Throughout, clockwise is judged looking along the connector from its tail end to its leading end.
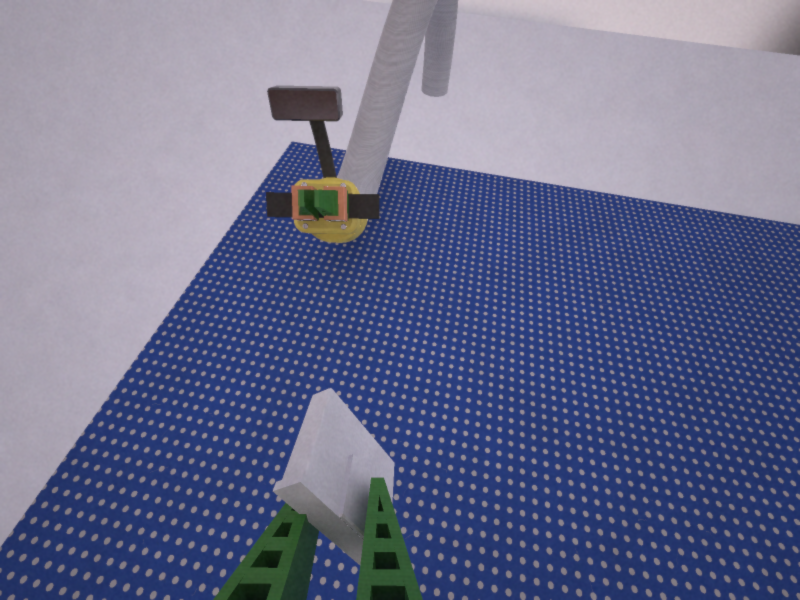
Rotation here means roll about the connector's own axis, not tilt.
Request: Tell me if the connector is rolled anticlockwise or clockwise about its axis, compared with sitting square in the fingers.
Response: Anticlockwise
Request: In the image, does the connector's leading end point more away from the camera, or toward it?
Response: Away
